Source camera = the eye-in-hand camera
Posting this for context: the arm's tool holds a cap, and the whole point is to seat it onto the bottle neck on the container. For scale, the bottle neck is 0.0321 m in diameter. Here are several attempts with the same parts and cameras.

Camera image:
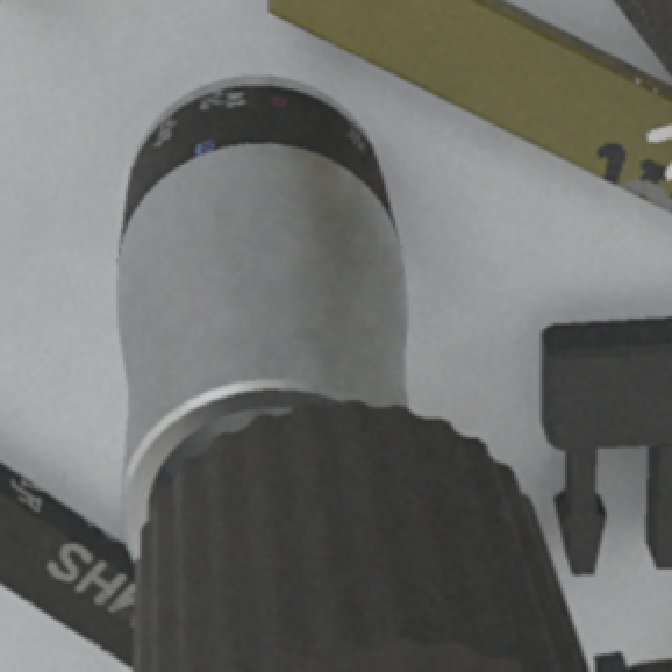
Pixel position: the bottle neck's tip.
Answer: (273, 516)
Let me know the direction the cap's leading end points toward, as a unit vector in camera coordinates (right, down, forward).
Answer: [0.00, -0.42, 0.91]
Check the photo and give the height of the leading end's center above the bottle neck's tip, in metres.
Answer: 0.0126

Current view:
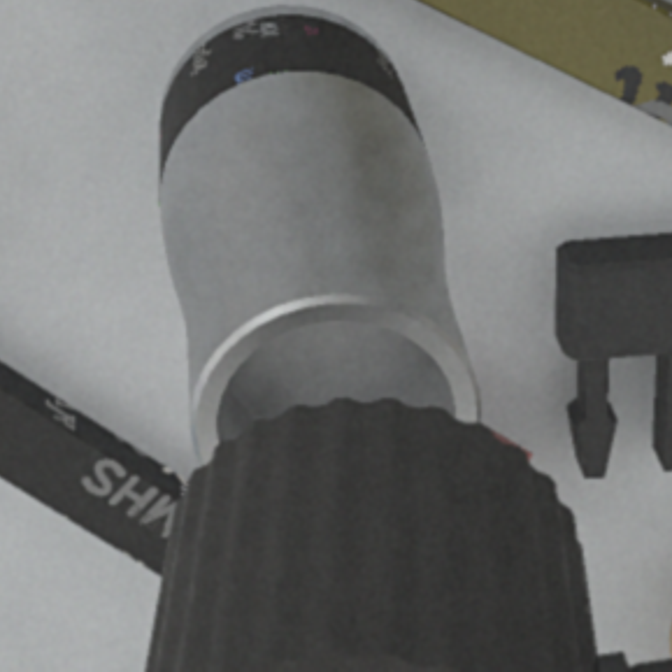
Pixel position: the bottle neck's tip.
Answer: (336, 423)
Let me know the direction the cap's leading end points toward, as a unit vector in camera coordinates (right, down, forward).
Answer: [0.14, -0.47, 0.87]
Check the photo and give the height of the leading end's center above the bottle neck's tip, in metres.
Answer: 0.0246

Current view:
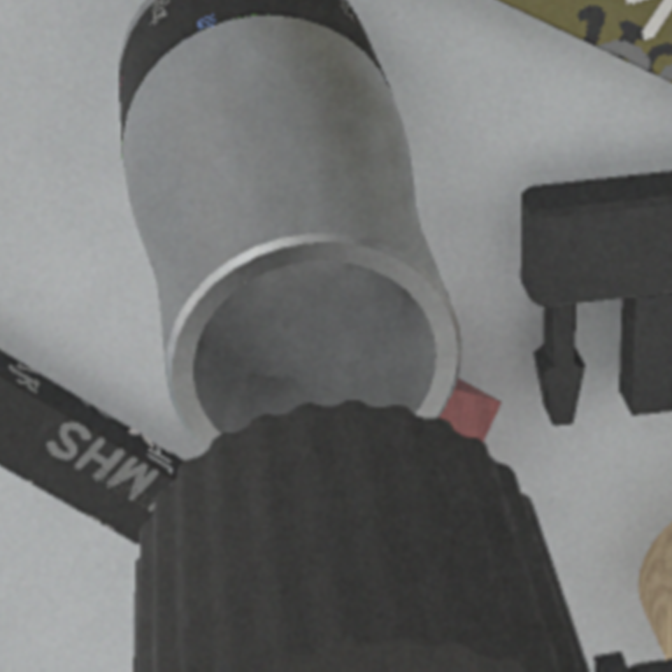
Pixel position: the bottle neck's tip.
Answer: (314, 366)
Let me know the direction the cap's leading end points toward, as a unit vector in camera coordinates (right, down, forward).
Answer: [0.00, -0.42, 0.91]
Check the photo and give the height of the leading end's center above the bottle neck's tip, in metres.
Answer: 0.0239

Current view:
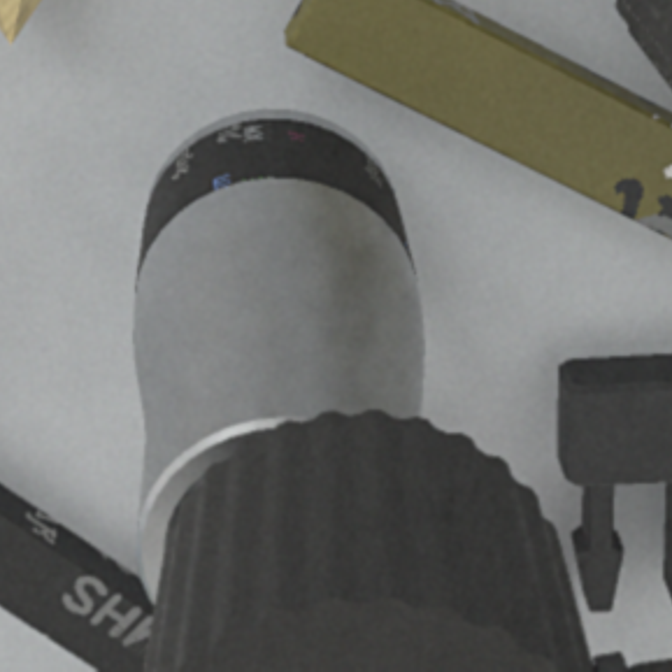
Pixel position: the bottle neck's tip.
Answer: (290, 554)
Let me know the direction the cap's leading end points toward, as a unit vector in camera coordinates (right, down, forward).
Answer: [0.10, -0.29, 0.95]
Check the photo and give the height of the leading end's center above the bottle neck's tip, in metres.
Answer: 0.0109

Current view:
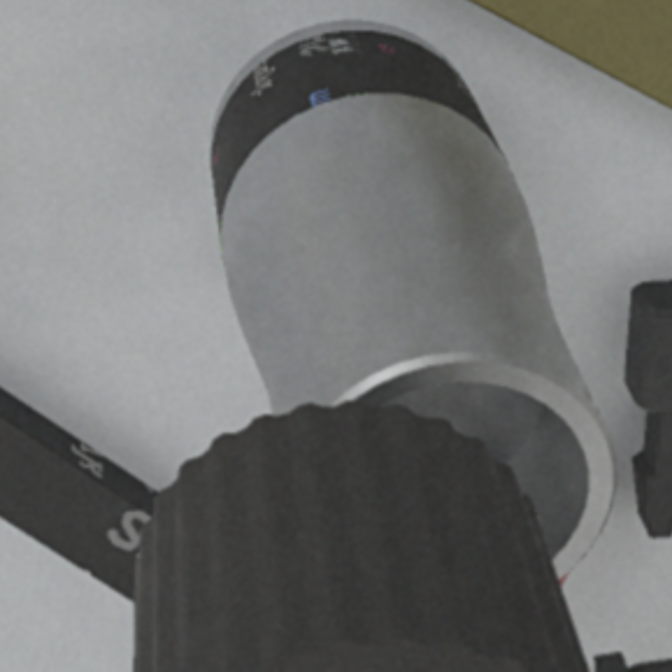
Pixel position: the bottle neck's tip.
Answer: (453, 496)
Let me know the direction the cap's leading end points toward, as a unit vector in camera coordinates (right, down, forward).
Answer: [0.00, -0.42, 0.91]
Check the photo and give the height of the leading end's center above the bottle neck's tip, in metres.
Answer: 0.0039

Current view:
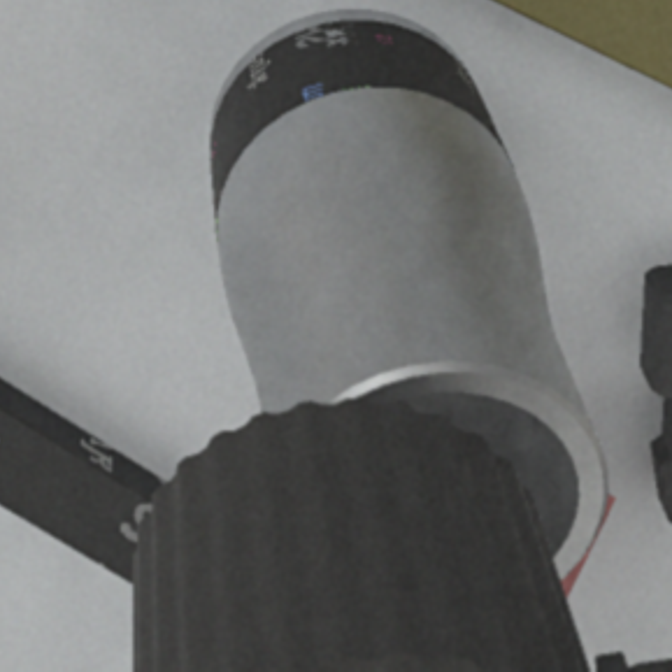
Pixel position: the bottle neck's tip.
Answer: (440, 506)
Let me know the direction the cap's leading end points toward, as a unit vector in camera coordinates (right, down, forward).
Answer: [-0.01, -0.46, 0.89]
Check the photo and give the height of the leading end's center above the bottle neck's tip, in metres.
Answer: 0.0020

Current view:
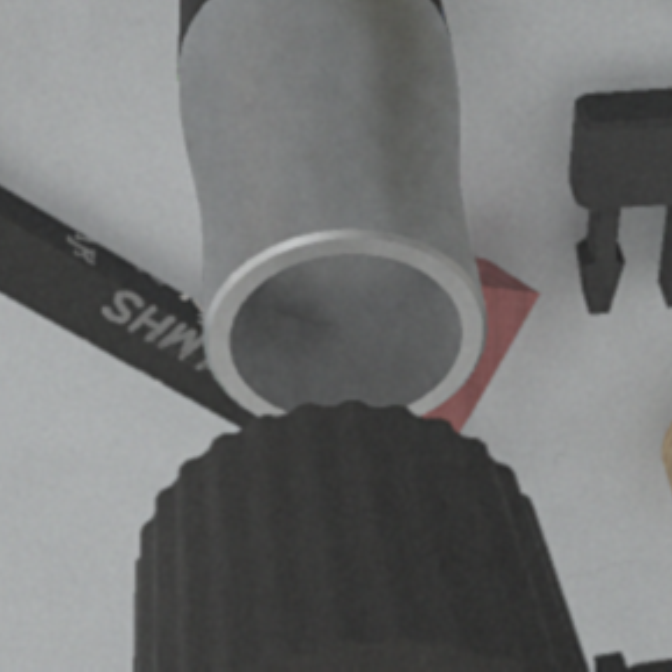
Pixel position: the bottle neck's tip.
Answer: (345, 341)
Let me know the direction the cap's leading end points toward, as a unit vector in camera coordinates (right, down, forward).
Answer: [0.00, -0.42, 0.91]
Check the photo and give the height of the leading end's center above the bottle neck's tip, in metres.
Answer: 0.0328

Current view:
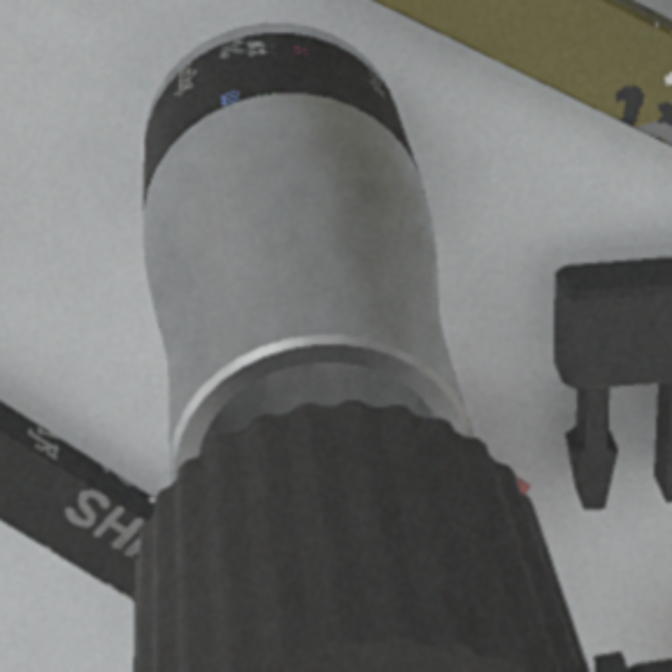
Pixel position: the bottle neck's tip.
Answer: (322, 468)
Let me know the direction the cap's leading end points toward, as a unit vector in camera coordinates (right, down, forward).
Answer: [0.00, -0.42, 0.91]
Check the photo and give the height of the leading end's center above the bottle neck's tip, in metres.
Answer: 0.0155
